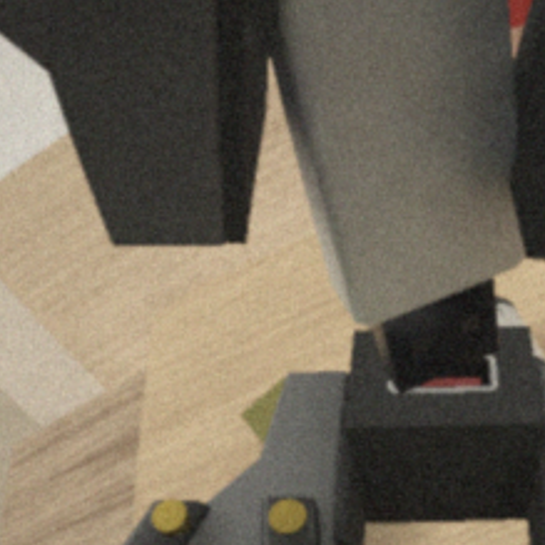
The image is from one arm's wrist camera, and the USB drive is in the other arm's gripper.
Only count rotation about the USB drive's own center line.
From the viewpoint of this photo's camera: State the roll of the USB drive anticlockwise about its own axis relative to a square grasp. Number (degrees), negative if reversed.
19
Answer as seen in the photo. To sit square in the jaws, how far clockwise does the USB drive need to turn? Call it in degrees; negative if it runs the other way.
19
